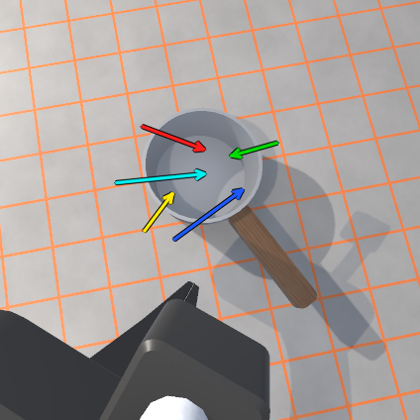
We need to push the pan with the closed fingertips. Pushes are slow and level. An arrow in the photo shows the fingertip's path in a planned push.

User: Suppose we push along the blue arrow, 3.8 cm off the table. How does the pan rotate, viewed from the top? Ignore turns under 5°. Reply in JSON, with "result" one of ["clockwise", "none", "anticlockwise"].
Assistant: {"result": "anticlockwise"}
